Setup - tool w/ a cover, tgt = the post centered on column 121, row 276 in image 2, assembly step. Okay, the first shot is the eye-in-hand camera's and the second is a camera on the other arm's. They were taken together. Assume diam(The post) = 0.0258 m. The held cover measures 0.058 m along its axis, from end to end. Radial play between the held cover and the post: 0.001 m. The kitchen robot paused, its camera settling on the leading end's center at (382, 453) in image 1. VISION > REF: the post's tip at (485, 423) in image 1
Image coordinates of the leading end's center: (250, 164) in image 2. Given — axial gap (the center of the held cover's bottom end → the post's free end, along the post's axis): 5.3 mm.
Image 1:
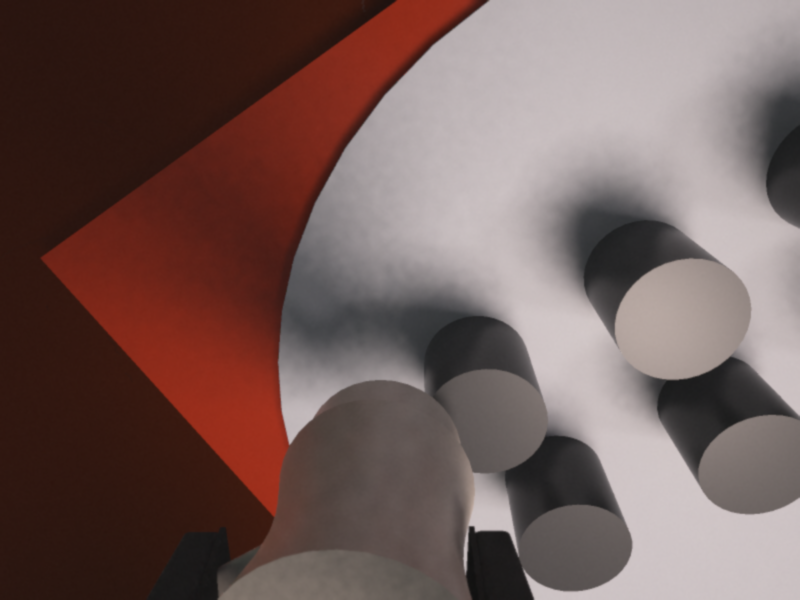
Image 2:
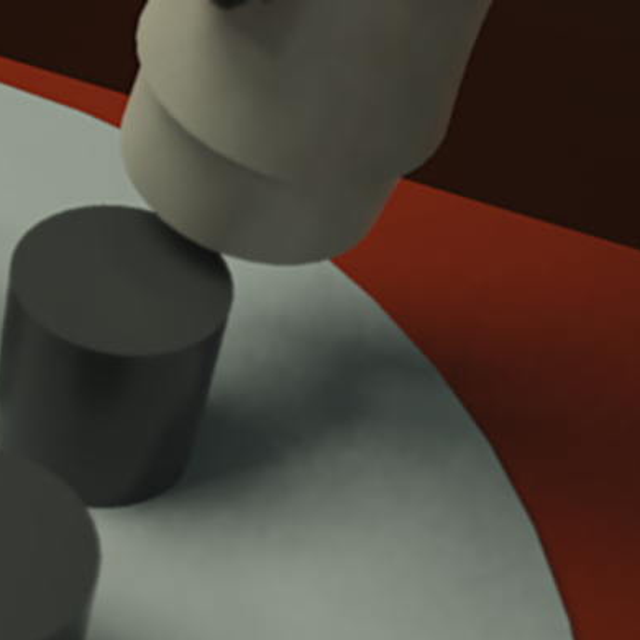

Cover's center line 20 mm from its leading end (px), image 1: (373, 506)
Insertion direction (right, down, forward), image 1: [0.03, -0.38, 0.92]
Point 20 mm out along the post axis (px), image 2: (149, 132)
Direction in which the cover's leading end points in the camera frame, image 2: [-0.16, 0.55, 0.82]
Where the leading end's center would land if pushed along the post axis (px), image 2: (241, 199)
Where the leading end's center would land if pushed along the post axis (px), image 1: (384, 438)
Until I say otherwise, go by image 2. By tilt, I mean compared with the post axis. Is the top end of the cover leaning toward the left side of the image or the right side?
Right side
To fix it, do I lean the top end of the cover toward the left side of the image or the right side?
Left side
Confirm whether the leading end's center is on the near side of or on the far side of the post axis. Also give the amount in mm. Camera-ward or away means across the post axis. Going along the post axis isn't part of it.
Far side, 18 mm
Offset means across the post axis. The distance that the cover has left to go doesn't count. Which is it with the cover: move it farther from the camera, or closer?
Move it closer to the camera, 18 mm.
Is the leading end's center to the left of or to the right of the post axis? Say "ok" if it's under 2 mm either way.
Right
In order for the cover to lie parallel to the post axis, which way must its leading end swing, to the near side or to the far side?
Near side
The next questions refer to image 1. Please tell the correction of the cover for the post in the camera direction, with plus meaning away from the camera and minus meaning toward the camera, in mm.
-3 mm
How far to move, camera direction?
3 mm toward the camera.
